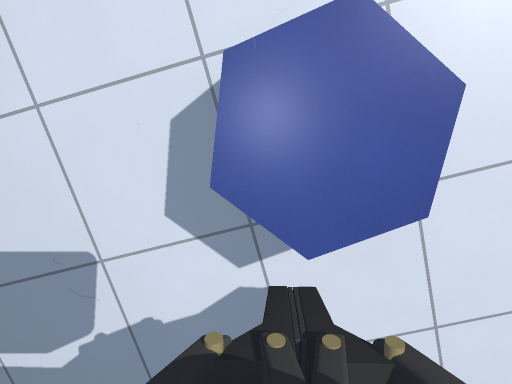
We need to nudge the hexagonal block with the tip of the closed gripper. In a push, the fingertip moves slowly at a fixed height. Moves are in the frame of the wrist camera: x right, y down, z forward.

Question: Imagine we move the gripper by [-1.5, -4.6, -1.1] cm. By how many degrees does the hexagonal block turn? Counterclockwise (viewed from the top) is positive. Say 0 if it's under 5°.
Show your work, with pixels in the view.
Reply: The push goes from [291, 307] to [246, 168].
In the view, it goes mostly up.
The center of mass is at [321, 134].
The push's line passes left of the center of mass.
Pushing up, left of the center of mass, turns it clockwise.
Answer: -27

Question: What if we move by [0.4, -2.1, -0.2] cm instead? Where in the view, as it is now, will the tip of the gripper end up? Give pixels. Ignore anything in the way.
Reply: [305, 247]

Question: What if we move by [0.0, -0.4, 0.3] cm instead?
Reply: [290, 291]
